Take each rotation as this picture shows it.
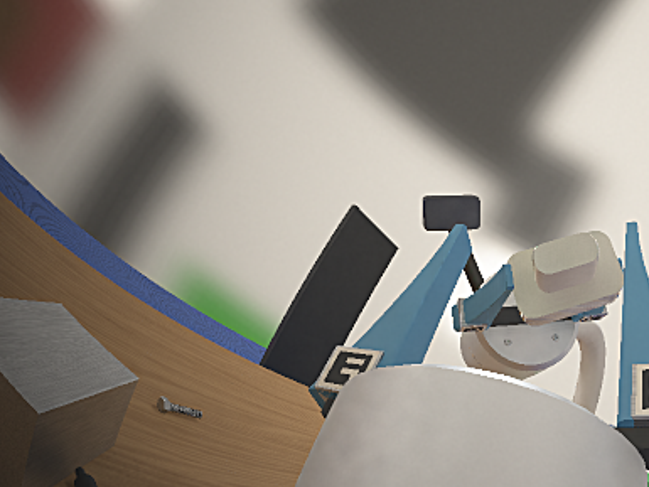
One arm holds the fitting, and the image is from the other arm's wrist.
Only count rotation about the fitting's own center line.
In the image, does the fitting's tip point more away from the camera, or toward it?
Toward
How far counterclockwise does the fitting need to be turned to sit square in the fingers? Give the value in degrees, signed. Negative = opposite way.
-8
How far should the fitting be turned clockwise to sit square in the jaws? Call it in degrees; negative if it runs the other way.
8
